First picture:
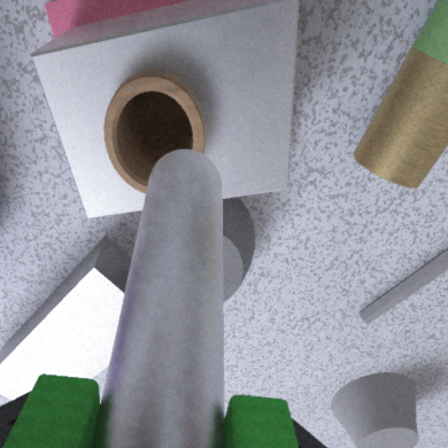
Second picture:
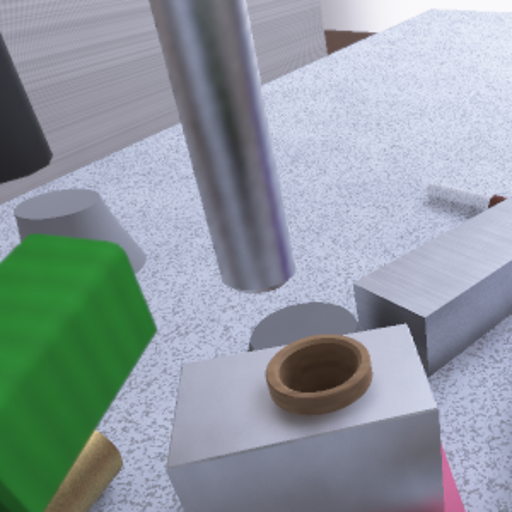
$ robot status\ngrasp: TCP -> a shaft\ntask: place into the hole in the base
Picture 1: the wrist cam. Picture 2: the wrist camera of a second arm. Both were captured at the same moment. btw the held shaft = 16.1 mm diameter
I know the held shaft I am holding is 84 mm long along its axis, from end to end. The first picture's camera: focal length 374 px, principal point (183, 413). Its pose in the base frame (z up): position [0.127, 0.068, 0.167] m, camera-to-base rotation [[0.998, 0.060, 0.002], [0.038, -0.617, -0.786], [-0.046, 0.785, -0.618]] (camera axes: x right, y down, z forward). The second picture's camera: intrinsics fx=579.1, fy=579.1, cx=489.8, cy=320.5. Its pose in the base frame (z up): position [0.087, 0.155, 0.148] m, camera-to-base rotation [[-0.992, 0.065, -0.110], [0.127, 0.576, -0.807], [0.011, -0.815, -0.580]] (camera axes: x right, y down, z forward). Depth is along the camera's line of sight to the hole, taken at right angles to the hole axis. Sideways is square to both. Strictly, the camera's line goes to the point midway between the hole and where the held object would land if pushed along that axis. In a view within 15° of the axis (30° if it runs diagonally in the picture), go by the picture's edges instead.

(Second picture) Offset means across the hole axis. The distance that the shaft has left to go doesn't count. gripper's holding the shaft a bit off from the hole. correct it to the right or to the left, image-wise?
to the right

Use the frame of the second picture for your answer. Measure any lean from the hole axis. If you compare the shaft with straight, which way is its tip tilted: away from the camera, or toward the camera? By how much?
Toward the camera, 4 degrees

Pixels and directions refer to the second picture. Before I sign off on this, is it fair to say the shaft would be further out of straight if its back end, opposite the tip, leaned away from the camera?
Yes

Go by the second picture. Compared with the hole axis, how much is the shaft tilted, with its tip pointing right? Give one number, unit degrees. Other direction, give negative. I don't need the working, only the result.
-1

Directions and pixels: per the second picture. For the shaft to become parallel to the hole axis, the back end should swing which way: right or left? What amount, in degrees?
1° left
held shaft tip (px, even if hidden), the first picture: (185, 187)
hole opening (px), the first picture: (154, 141)
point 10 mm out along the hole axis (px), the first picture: (150, 155)
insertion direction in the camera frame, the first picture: [0.05, -0.78, 0.62]
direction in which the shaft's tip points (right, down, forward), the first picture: [0.05, -0.83, 0.56]
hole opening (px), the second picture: (318, 363)
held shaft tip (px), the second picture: (261, 281)
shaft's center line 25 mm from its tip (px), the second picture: (237, 175)
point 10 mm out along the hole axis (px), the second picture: (312, 332)
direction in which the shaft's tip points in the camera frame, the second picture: [-0.01, 0.86, 0.52]
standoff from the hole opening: 25 mm
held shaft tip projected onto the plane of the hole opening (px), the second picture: (282, 364)
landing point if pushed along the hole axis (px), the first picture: (189, 147)

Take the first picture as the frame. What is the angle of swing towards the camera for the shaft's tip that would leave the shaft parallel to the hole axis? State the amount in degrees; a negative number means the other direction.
-4

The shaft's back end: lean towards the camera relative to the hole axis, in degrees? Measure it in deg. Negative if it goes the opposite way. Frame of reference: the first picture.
-4
